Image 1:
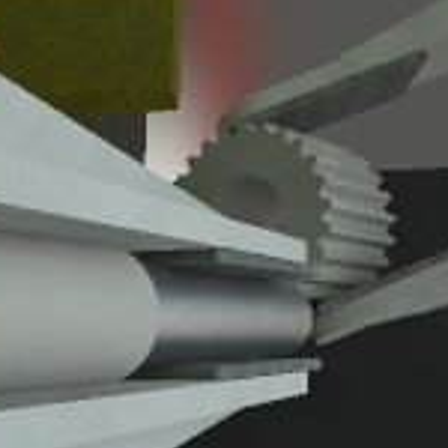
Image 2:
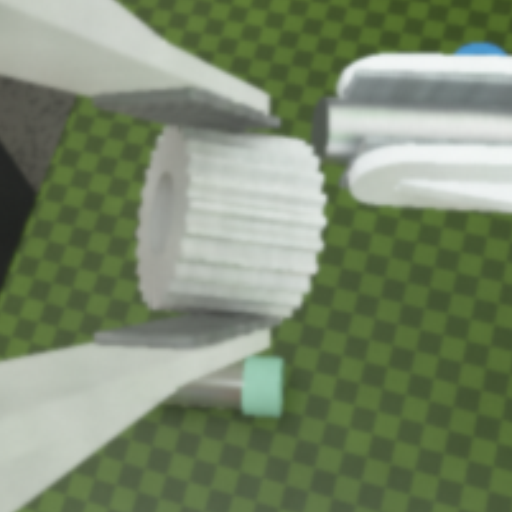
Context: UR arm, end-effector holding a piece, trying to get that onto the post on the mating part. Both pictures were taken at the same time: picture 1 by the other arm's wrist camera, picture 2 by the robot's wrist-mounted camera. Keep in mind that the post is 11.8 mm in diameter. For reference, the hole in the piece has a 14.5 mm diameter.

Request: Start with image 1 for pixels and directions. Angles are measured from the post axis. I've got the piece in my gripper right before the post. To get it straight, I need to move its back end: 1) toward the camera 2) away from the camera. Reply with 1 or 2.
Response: 2
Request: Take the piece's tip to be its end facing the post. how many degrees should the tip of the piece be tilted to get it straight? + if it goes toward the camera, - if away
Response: +11°
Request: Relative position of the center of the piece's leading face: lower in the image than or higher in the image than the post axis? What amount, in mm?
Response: Higher, 14.6 mm
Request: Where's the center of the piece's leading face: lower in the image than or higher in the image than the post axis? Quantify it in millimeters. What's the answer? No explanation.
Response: Higher, 14.6 mm
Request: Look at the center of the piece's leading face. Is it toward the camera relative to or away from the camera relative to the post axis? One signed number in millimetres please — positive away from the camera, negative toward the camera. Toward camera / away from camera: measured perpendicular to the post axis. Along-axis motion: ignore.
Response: 10.0
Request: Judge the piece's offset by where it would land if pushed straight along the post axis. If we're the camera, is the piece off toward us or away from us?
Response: away from us
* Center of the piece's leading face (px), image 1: (244, 220)
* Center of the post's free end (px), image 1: (275, 318)
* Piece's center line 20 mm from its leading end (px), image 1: (306, 231)
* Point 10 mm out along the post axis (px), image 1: (298, 319)
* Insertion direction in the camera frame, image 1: [-0.38, -0.01, -0.92]
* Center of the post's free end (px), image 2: (320, 130)
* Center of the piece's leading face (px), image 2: (285, 230)
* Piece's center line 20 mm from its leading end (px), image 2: (176, 216)
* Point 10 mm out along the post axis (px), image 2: (264, 128)
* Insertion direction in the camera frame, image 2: [0.99, 0.02, 0.15]
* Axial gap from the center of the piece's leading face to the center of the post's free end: 5.9 mm
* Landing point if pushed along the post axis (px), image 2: (317, 231)
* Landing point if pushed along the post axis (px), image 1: (230, 216)
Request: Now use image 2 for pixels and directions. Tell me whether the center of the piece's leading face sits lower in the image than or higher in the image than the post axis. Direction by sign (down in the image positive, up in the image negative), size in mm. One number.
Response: 17.6
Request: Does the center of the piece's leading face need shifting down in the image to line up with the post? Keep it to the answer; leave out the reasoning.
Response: No
